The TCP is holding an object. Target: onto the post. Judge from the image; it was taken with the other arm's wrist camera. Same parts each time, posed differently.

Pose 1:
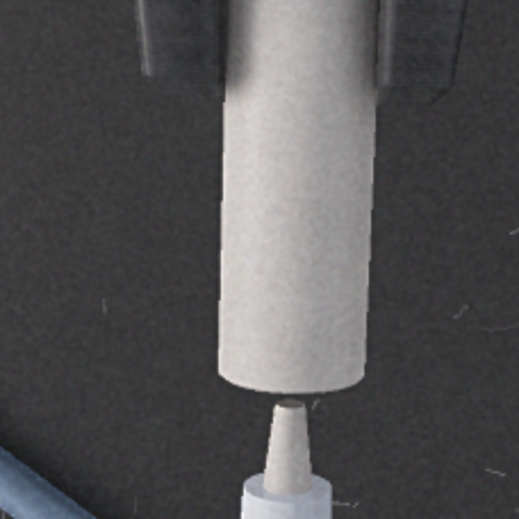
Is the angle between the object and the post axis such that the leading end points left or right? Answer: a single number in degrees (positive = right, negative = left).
0
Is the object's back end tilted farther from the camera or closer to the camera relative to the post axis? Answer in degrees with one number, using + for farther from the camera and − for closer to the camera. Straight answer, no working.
0
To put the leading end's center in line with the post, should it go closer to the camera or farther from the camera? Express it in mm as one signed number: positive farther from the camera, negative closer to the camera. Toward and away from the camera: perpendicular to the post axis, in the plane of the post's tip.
0
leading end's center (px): (291, 373)
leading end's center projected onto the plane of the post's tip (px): (290, 404)
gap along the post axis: 3 mm

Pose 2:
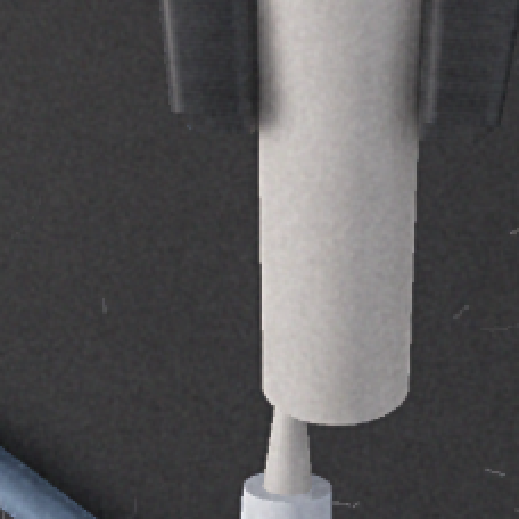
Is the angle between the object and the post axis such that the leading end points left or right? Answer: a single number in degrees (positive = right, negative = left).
2
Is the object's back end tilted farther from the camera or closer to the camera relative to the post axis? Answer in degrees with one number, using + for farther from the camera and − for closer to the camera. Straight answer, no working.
-15
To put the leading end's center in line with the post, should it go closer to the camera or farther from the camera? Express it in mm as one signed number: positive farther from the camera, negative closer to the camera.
0
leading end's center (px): (335, 387)
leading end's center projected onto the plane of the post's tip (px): (335, 406)
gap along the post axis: 2 mm

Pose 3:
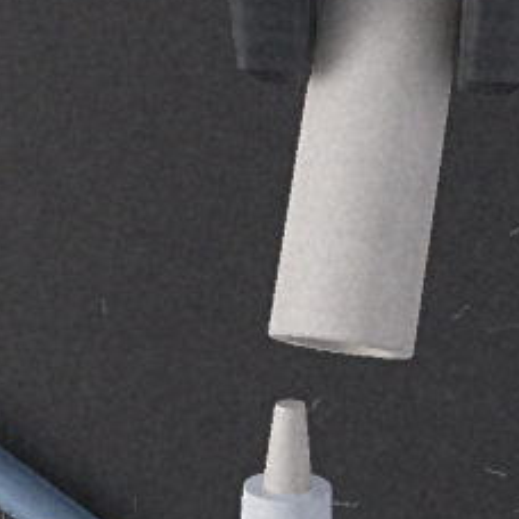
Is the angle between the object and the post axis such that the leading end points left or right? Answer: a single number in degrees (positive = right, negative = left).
-7
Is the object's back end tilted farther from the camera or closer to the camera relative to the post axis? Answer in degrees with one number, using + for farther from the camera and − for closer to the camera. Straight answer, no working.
19
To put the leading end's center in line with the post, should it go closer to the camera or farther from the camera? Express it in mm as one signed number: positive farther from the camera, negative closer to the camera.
0
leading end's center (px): (340, 347)
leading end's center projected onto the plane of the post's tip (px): (337, 405)
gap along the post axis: 6 mm

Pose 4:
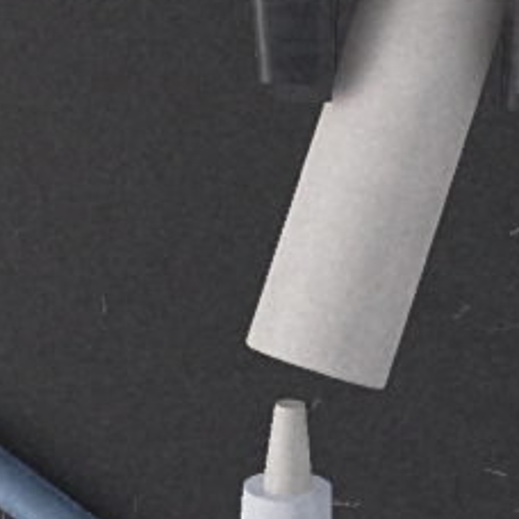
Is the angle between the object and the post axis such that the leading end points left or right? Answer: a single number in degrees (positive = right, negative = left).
-16
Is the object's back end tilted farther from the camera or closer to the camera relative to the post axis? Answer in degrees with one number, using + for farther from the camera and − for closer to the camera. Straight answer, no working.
12
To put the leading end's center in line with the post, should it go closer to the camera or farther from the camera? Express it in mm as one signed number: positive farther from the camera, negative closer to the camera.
0
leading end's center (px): (314, 366)
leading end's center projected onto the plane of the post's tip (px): (313, 403)
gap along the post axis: 4 mm

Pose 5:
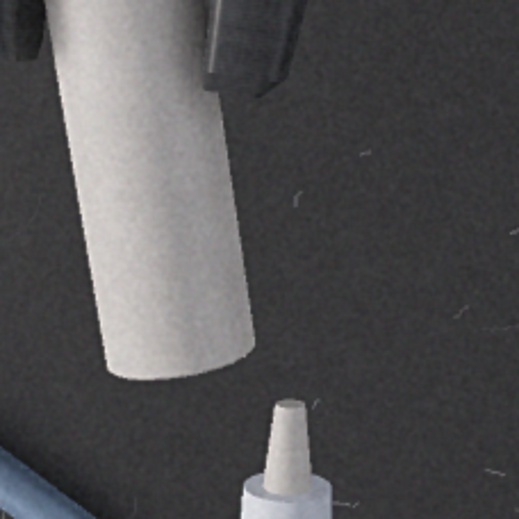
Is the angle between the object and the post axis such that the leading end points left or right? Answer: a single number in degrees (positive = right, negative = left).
10
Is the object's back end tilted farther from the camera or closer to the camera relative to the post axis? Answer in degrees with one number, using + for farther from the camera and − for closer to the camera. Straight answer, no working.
-1
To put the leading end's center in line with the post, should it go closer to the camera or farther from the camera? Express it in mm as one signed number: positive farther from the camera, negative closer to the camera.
1
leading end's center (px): (182, 356)
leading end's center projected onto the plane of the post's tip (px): (181, 405)
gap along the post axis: 5 mm

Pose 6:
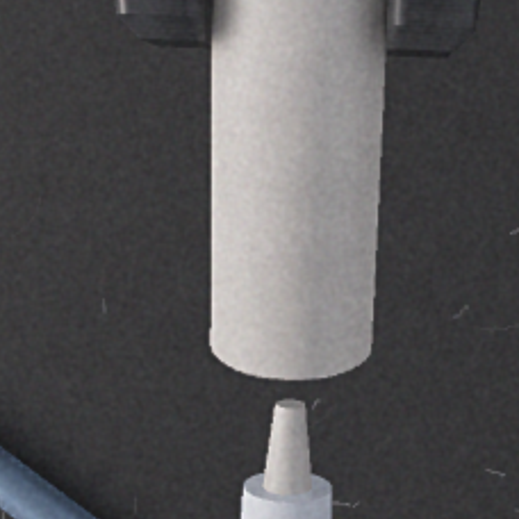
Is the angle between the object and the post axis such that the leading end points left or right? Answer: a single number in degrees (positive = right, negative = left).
0
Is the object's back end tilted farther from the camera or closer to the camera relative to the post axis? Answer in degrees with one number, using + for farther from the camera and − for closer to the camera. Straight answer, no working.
-9
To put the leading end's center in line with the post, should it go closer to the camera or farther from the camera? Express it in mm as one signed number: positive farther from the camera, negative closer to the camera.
12
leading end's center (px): (291, 347)
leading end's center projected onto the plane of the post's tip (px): (288, 440)
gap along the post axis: 9 mm
